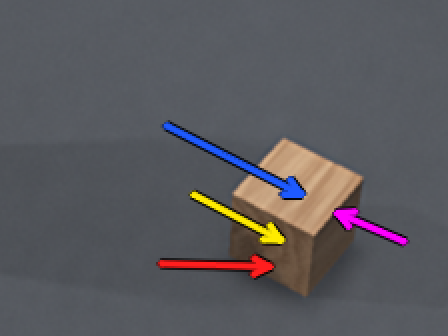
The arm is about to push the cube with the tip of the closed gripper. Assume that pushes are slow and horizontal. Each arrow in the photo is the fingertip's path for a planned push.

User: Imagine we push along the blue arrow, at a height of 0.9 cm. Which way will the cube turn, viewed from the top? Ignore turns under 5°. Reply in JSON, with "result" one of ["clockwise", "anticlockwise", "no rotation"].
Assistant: {"result": "clockwise"}
